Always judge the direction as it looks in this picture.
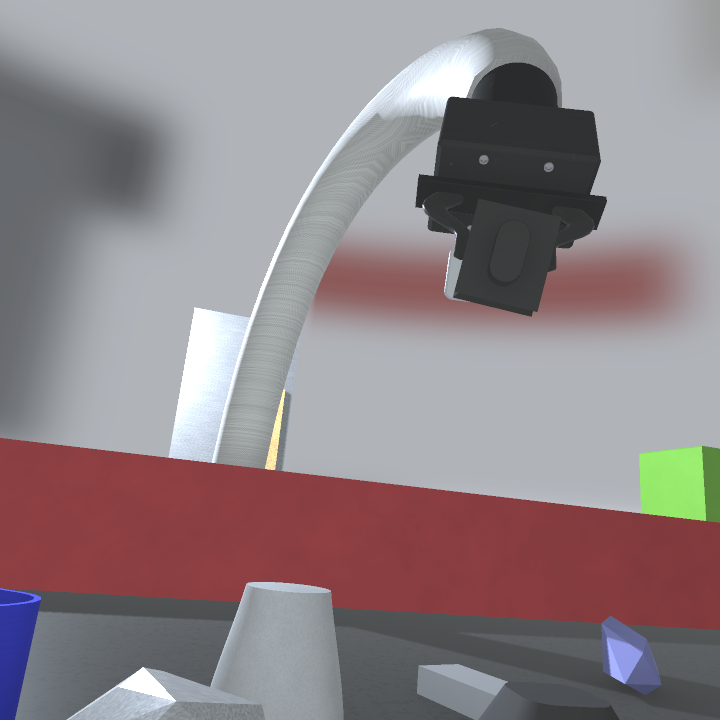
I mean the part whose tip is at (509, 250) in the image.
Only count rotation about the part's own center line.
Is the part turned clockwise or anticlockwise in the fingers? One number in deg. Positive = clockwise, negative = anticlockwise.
5.8
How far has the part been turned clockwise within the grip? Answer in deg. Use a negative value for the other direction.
5.8
